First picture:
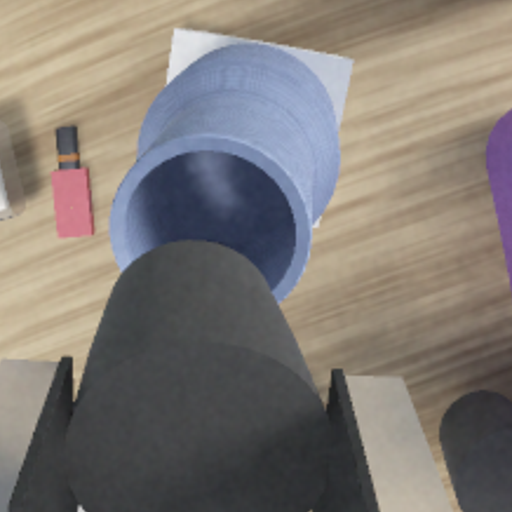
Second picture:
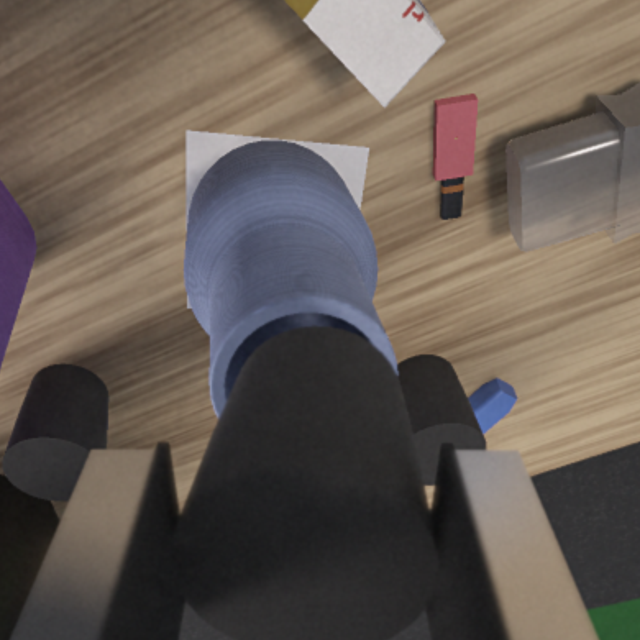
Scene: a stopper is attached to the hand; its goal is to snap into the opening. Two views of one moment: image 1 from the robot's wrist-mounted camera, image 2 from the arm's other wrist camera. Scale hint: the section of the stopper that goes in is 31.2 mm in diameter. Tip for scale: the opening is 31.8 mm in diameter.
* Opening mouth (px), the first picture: (208, 235)
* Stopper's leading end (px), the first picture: (191, 320)
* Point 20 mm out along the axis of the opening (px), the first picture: (193, 276)
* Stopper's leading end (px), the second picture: (318, 403)
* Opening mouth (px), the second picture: (305, 388)
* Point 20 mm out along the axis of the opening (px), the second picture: (317, 446)
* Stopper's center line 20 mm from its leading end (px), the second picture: (311, 476)
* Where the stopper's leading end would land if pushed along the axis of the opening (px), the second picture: (306, 350)
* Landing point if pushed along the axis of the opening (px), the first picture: (205, 276)

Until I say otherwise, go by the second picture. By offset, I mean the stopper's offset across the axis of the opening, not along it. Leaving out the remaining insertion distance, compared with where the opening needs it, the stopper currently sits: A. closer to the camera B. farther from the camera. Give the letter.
A

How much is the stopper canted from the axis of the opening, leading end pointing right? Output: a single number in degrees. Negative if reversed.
9.5

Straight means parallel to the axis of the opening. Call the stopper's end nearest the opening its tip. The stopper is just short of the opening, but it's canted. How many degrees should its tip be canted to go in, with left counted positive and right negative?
+9.5°

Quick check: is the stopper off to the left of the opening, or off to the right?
It's off to the right.
